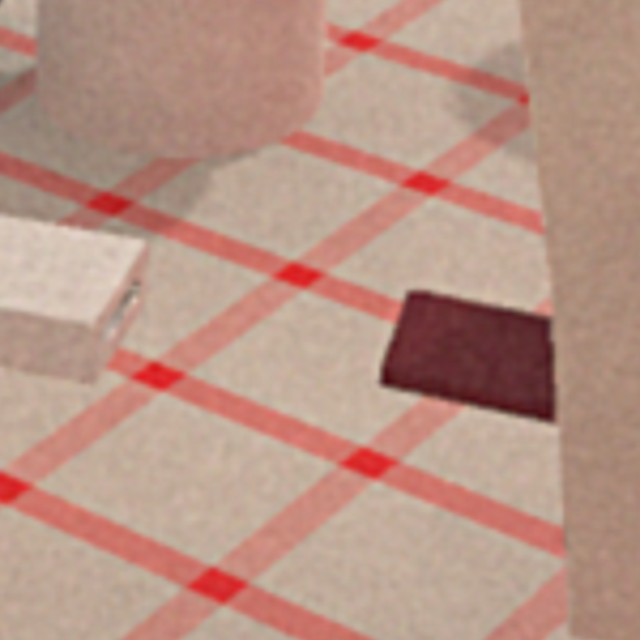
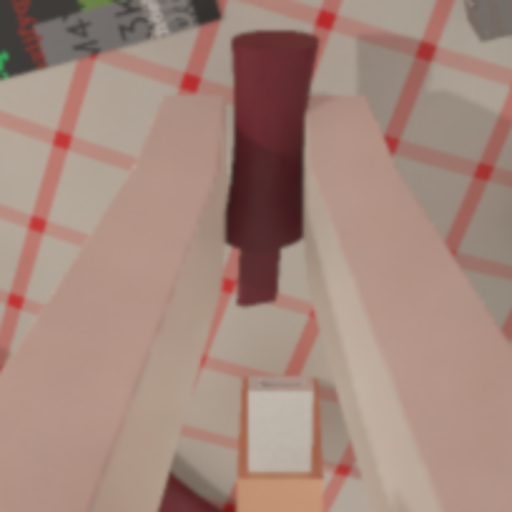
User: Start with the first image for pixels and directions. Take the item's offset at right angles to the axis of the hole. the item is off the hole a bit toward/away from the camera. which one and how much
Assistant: away, 3.1 mm
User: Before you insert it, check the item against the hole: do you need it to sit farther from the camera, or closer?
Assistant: Closer
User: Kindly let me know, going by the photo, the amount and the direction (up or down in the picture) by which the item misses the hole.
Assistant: Up, 1.6 mm
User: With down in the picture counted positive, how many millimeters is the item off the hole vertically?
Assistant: -1.6 mm
